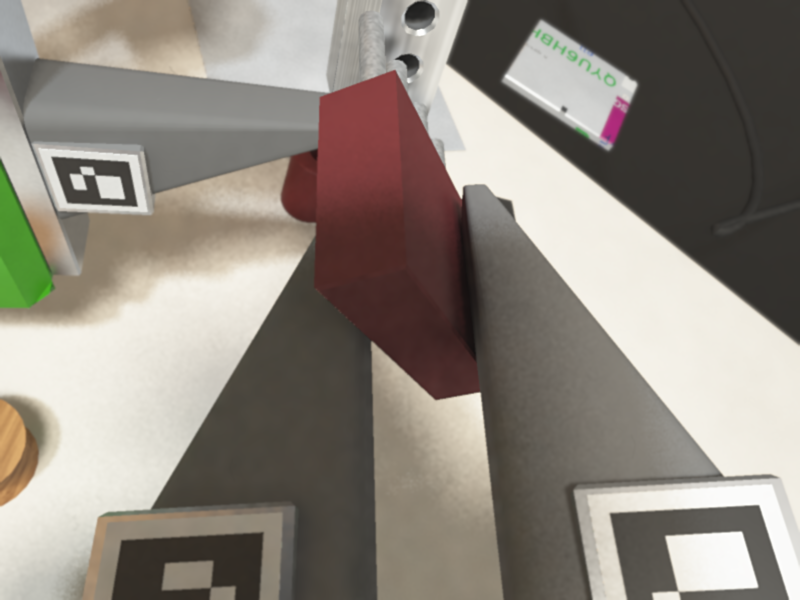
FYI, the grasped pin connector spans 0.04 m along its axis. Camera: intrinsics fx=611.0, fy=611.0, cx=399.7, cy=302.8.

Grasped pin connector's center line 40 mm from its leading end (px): (423, 346)
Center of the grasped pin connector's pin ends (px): (406, 90)
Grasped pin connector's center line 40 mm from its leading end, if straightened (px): (478, 340)
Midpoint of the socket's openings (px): (399, 91)
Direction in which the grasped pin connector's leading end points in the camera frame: [-0.04, -0.87, 0.48]
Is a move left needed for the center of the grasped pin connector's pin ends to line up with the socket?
Yes
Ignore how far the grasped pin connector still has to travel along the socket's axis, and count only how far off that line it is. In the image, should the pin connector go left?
Yes
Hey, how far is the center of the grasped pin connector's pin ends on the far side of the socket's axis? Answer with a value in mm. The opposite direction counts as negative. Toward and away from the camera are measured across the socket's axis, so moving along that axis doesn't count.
-2.4
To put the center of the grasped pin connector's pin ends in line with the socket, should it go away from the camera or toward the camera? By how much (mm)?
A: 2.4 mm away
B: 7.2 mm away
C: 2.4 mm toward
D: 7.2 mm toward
A
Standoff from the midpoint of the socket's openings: 2.8 mm
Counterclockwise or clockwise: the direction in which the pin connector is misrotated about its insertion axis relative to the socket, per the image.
counterclockwise
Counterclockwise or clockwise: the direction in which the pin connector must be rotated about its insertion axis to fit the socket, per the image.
clockwise
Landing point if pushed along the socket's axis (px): (402, 77)
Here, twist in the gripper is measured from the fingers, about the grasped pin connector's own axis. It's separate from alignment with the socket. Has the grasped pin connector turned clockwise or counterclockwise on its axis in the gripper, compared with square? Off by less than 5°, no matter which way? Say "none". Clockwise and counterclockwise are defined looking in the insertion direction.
Counterclockwise
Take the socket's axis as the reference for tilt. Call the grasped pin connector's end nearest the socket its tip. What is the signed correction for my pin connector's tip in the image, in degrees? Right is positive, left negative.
-9°
